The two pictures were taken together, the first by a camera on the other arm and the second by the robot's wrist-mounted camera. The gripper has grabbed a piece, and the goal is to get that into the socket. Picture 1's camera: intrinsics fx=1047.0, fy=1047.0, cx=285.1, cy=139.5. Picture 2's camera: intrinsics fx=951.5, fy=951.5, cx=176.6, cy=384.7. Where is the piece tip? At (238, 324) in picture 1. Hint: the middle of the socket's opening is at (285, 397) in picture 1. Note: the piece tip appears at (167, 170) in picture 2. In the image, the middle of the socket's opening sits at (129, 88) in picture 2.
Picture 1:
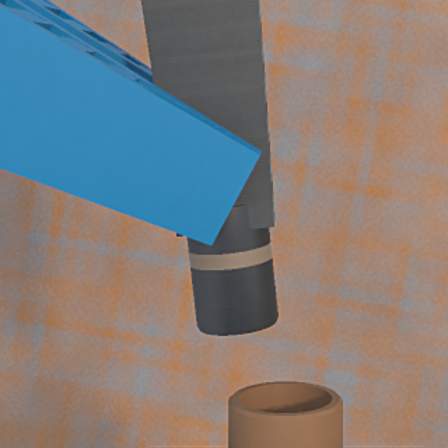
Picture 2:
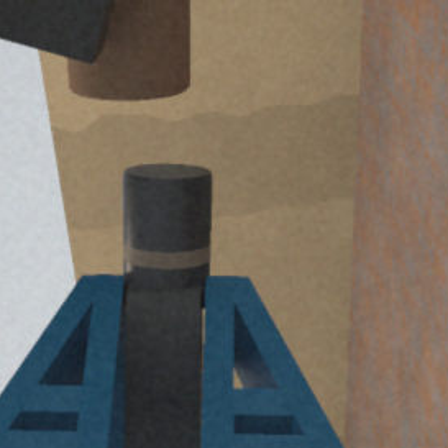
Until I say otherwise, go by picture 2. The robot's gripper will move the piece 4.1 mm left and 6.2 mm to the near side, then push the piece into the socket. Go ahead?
No. That move goes the wrong way. Swing the piece's rear end 6° to the far side, pivoting on its tip. Shift the piece 4.1 mm left and 6.2 mm to the far side. Then guide it straight in.
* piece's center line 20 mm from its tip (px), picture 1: (220, 164)
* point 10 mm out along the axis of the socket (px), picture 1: (285, 315)
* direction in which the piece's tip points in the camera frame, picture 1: [0.10, 0.99, 0.09]
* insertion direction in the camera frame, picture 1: [0.00, 1.00, 0.07]
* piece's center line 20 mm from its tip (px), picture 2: (165, 338)
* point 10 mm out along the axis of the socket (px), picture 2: (132, 175)
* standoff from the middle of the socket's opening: 7.8 mm
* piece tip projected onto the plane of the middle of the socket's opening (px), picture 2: (166, 99)
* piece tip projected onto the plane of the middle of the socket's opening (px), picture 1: (238, 386)
